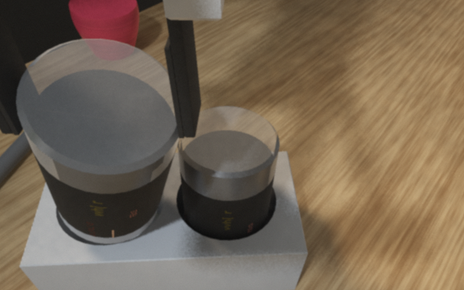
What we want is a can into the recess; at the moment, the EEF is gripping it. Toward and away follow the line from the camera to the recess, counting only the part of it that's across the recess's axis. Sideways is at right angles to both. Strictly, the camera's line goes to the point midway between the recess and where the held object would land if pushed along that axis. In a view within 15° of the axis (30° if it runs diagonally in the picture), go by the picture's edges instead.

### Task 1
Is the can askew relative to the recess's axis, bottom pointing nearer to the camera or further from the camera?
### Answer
Further
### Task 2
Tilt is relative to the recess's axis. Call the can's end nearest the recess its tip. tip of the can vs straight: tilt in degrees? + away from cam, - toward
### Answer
+21°
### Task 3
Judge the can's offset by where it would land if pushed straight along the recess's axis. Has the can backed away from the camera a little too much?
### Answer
No
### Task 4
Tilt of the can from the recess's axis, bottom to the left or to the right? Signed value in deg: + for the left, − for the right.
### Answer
5
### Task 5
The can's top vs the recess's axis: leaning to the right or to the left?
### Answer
Right
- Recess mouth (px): x=111, y=200
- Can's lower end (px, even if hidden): x=110, y=197
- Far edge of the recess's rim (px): x=99, y=165
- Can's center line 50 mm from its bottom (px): x=108, y=158
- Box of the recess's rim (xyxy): [56, 163, 164, 245]
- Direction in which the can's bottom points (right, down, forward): [-0.32, 0.34, 0.88]
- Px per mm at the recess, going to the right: 1.9
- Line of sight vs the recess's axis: 40 deg
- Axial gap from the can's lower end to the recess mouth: 12.4 mm
